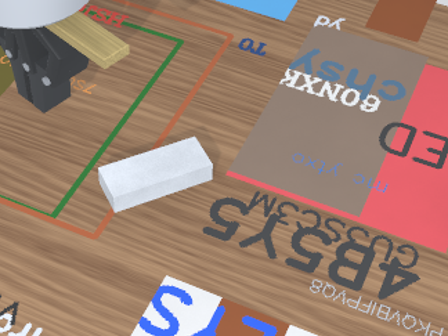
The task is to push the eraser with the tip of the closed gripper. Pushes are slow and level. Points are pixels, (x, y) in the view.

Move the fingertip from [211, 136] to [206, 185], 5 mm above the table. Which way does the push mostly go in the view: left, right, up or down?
down

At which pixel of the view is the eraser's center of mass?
[155, 173]

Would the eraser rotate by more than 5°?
Yes
